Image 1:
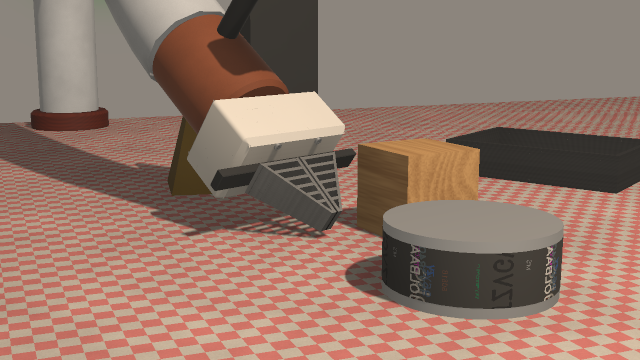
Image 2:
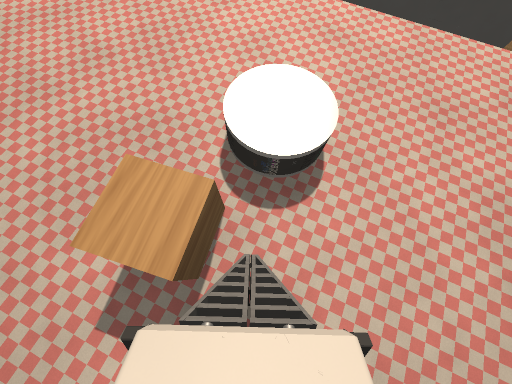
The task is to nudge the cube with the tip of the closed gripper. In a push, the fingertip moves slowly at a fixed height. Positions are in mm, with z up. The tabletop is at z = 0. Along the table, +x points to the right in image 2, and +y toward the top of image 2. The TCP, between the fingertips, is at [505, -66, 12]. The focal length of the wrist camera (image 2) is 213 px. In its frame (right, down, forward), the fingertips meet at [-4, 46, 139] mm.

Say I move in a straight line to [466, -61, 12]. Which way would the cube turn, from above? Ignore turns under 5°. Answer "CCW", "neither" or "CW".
CW

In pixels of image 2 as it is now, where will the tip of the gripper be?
[191, 254]

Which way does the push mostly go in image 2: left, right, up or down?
left

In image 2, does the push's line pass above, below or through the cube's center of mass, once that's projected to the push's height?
Below it
